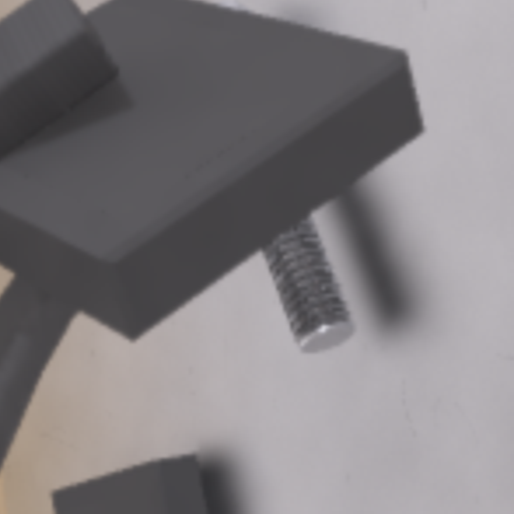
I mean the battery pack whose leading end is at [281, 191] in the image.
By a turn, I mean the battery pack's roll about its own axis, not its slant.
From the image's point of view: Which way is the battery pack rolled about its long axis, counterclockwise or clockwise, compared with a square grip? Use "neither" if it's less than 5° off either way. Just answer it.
Clockwise

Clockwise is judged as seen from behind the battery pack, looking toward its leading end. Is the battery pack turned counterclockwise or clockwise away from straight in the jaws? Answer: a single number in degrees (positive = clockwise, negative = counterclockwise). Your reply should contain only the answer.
-17

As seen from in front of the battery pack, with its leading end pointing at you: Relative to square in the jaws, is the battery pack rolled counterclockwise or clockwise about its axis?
Clockwise
